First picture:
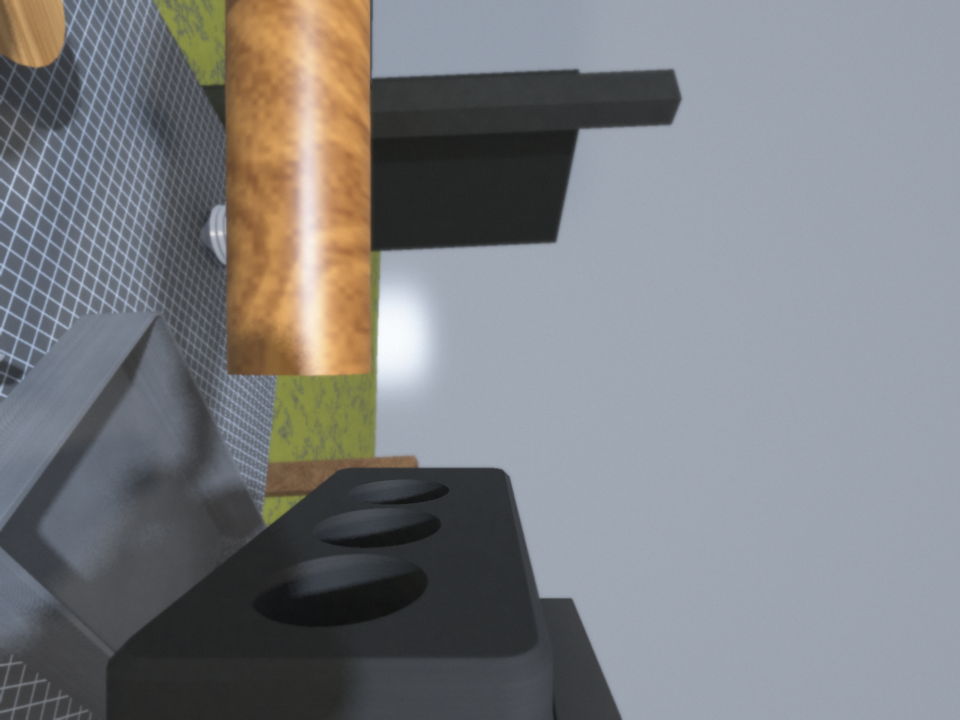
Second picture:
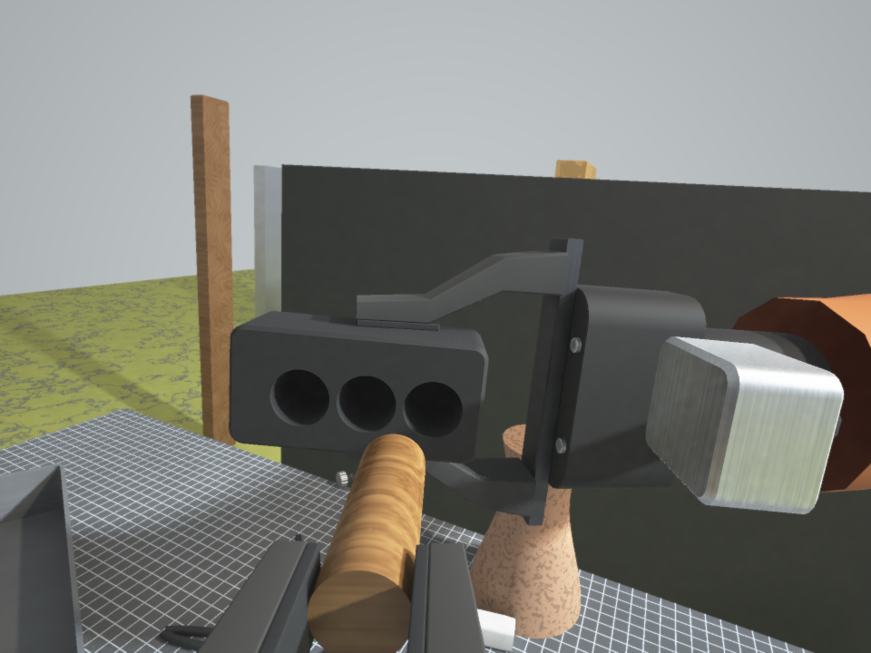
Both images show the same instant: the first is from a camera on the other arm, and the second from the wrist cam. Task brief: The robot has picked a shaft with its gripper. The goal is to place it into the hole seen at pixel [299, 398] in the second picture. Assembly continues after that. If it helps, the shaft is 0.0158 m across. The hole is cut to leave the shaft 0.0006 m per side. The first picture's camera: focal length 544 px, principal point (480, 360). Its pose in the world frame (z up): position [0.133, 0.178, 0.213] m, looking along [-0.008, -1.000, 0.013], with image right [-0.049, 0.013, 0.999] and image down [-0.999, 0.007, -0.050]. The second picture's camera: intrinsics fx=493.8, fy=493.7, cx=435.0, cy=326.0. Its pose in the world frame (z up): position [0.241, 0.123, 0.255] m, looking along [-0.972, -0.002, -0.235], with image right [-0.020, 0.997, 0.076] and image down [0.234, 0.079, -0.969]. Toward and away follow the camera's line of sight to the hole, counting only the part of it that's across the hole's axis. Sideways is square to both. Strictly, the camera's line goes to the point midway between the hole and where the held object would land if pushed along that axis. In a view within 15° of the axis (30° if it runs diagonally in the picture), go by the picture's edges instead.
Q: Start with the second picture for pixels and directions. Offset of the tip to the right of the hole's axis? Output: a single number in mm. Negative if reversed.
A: 29.8
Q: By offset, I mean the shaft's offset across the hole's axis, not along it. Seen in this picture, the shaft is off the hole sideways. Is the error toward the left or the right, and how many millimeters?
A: Toward the right, 29.8 mm
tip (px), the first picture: (301, 373)
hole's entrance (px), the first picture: (399, 490)
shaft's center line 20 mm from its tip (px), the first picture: (300, 199)
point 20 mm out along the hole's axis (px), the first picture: (399, 373)
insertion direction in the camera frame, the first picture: [0.00, 1.00, 0.01]
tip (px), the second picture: (393, 464)
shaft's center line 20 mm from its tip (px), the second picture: (383, 508)
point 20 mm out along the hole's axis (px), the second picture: (276, 425)
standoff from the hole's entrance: 20.9 mm
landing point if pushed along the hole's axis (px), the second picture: (400, 430)
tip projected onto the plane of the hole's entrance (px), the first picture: (301, 553)
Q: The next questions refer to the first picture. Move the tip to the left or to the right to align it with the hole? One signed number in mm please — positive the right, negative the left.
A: 13.1
